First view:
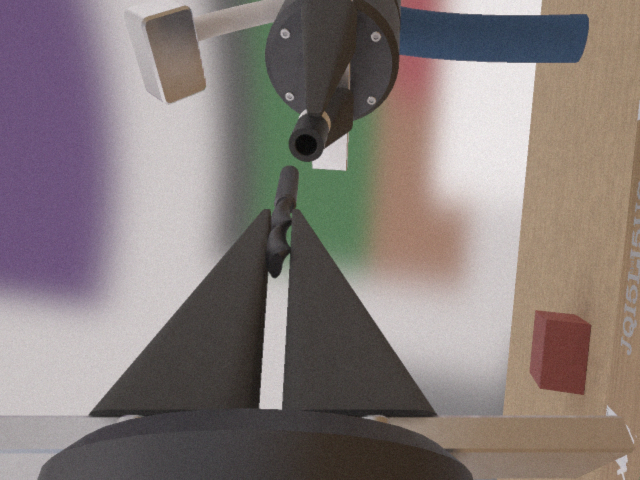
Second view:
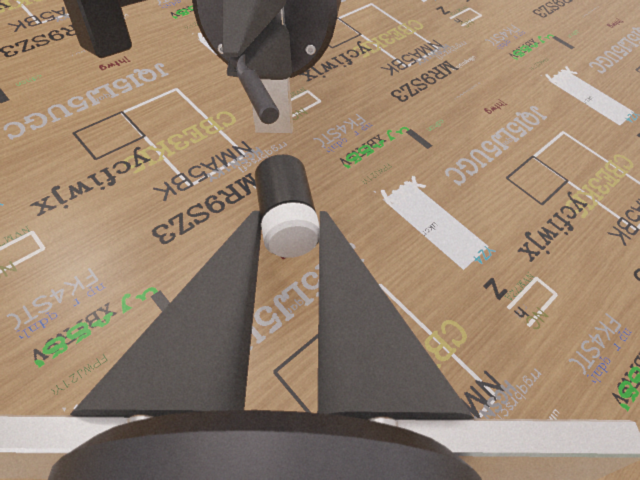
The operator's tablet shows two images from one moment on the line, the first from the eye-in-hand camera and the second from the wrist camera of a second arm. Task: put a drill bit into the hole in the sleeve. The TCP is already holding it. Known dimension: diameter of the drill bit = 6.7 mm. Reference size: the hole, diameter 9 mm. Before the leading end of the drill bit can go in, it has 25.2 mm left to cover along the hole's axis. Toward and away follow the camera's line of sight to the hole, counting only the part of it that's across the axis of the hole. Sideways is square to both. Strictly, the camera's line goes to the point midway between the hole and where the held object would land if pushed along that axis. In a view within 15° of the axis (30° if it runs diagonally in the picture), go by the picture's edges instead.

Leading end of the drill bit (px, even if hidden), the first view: [289, 173]

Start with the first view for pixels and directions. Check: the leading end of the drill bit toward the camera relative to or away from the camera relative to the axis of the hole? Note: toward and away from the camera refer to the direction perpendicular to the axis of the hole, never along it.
Away

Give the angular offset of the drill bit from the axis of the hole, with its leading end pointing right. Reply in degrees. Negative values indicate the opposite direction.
-4

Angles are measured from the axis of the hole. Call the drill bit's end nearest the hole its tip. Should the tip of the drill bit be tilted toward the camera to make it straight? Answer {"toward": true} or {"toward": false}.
{"toward": true}
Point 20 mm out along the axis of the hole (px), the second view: [271, 130]
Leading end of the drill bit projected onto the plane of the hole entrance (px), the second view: [280, 168]
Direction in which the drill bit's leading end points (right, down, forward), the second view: [0.33, 0.64, -0.69]
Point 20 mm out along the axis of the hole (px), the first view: [297, 167]
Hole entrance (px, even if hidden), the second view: [280, 174]

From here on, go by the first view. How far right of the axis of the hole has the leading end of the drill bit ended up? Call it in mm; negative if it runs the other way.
-1.8
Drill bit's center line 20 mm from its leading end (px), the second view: [255, 89]
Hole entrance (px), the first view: [306, 145]
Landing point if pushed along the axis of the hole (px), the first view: [301, 145]
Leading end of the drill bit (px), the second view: [269, 115]

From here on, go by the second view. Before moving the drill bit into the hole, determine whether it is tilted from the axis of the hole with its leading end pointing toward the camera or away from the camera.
Toward

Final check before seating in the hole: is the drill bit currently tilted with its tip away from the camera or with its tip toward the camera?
It is tilted with its tip 7° toward the camera.
